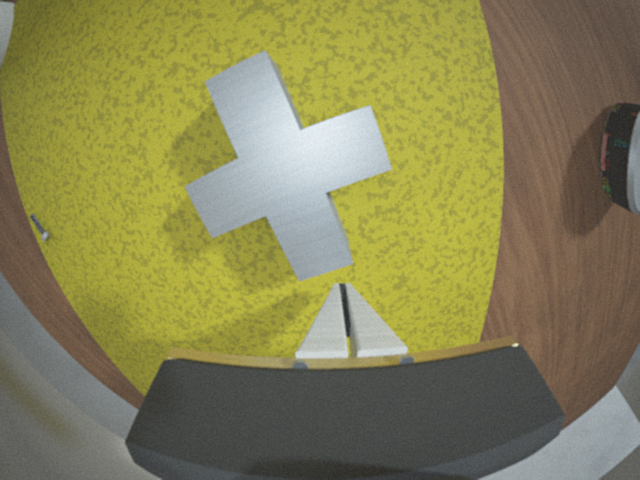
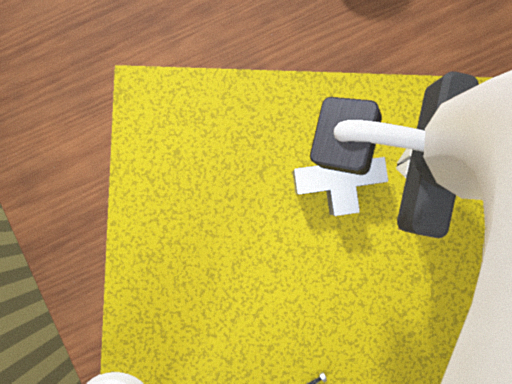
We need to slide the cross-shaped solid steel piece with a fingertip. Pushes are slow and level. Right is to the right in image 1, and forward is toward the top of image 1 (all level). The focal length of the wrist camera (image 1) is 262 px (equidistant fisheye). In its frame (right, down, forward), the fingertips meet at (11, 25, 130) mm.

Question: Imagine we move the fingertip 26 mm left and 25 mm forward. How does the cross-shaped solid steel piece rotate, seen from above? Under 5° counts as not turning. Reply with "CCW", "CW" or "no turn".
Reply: CW

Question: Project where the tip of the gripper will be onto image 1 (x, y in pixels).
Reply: (287, 245)

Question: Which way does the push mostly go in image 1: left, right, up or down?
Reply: left
